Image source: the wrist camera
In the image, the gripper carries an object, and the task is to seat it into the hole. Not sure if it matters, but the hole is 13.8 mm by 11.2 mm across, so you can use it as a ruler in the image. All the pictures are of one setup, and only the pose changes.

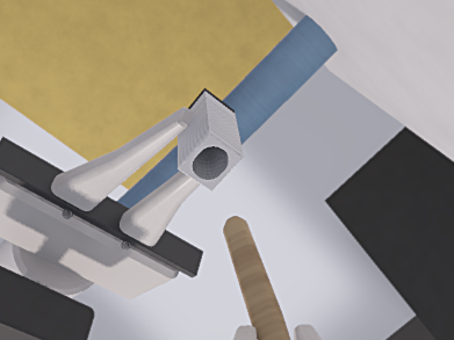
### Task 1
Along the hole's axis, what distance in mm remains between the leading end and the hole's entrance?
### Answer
27.9 mm

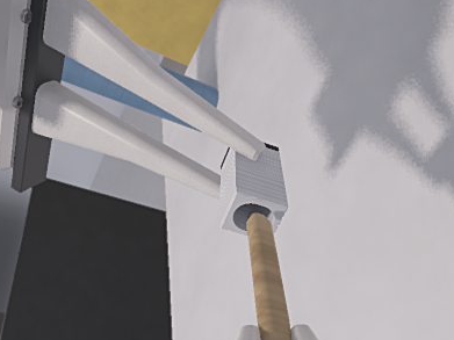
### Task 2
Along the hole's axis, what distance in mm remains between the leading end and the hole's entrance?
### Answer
4.0 mm

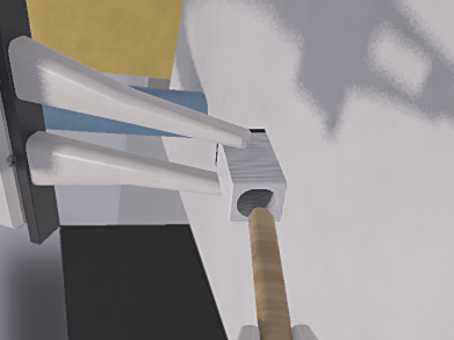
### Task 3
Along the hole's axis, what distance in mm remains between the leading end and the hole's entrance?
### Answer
8.6 mm

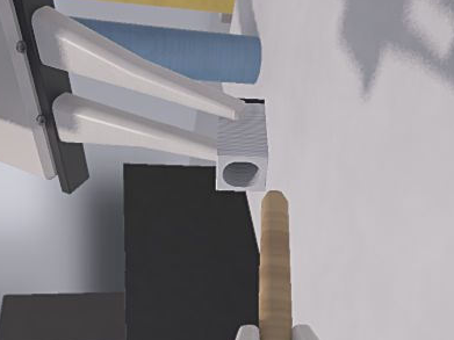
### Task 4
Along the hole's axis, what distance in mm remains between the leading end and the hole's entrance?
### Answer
25.8 mm

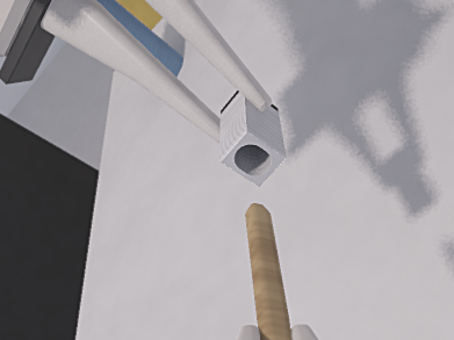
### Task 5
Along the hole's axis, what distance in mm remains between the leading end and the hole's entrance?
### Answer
28.1 mm
